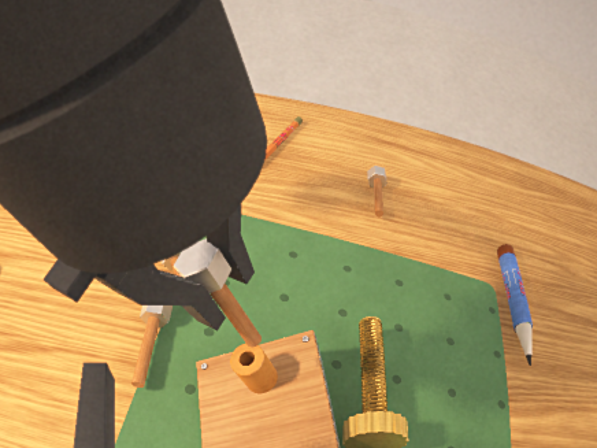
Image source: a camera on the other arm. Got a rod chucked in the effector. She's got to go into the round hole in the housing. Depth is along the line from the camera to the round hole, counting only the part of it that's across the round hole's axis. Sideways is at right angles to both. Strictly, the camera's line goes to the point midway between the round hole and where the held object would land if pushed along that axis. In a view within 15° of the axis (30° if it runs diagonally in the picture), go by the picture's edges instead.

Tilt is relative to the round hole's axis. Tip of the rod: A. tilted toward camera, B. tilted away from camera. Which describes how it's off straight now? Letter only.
A

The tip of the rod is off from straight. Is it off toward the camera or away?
toward

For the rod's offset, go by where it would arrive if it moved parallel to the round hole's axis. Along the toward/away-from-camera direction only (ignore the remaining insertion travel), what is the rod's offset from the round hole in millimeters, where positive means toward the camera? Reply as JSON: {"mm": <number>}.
{"mm": 8.2}

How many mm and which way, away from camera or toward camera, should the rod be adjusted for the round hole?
8.2 mm away from the camera.

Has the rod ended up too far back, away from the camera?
No

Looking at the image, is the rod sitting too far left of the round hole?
No

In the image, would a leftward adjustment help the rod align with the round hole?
Yes

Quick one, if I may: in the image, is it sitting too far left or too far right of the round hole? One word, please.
right
